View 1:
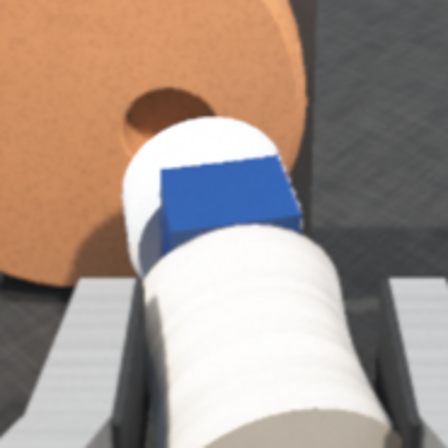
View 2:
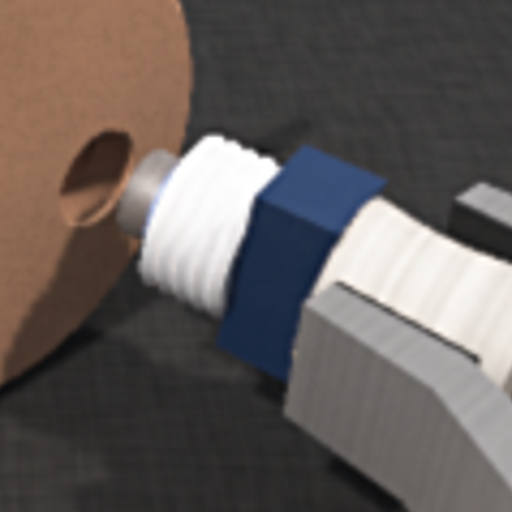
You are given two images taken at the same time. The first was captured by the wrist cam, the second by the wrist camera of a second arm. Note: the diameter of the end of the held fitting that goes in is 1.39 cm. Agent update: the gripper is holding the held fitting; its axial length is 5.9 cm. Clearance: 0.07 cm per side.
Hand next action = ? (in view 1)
Tilt the held fitting's rear end 11.9° to the left and 2.7° toward the viewer, pivoting on its tip. Shift the held fitting 4.7 mm to the left and 1.2 mm toward the viewer. Then guide it straight in.
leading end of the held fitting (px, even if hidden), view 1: [196, 157]
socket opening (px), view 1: [170, 132]
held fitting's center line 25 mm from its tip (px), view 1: [225, 268]
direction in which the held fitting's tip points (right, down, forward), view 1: [-0.20, -0.42, 0.89]
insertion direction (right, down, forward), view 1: [0.00, -0.36, 0.93]
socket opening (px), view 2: [97, 178]
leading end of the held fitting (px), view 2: [140, 190]
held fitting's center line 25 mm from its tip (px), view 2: [289, 260]
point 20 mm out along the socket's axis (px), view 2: [200, 237]
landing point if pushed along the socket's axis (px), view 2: [117, 177]
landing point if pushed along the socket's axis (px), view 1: [198, 141]
